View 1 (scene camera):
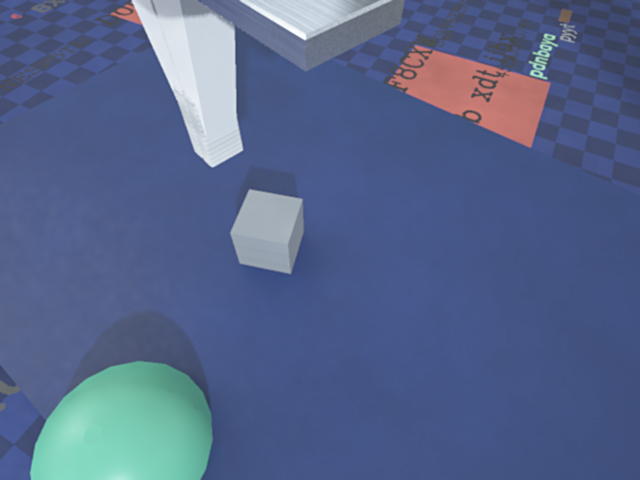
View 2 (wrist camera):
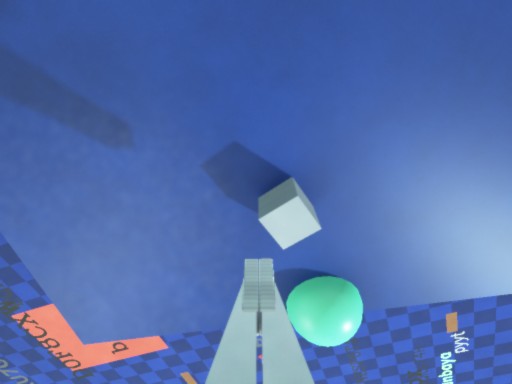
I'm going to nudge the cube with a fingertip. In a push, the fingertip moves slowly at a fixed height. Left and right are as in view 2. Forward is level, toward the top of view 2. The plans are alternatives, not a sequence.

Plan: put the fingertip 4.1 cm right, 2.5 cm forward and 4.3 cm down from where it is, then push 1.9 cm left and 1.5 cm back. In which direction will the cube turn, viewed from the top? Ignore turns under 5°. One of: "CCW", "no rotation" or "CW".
no rotation

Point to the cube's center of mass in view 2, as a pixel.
(287, 212)

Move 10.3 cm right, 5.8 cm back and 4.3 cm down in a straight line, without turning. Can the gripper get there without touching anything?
Yes.
